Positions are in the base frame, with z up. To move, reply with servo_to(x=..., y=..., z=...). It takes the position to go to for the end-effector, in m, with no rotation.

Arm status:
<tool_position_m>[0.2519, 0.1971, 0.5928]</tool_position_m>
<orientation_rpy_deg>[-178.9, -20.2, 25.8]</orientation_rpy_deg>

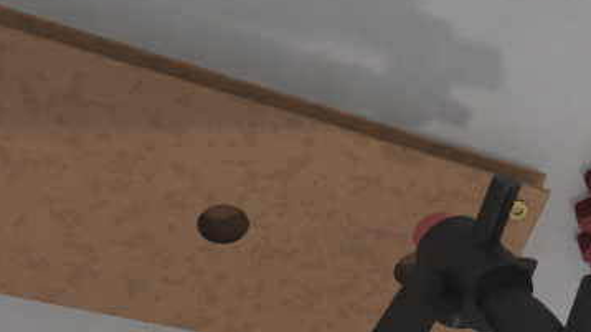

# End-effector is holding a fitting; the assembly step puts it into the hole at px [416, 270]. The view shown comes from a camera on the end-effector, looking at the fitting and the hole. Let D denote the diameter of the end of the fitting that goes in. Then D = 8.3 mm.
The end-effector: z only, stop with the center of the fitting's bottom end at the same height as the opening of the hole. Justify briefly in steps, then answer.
Now at [0.2519, 0.1971, 0.5928]
Move by [0.0000, 0.0000, -0.0286]
x: 0.2519 + 0.0000 = 0.2519
y: 0.1971 + 0.0000 = 0.1971
z: 0.5928 - 0.0286 = 0.5642
=> servo_to(x=0.2519, y=0.1971, z=0.5642)
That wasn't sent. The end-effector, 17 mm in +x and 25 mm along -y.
servo_to(x=0.2689, y=0.1721, z=0.5928)
